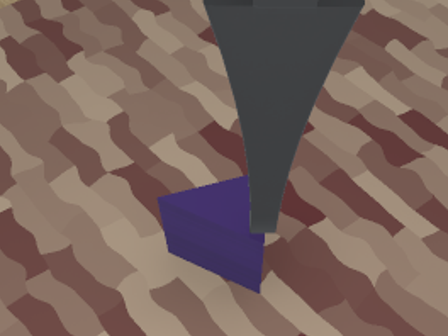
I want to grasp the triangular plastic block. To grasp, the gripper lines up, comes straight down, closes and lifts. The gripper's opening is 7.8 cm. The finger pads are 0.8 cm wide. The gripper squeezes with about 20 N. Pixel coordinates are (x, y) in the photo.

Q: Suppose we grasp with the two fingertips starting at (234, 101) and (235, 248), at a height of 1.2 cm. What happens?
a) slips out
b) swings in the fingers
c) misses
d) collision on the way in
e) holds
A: d
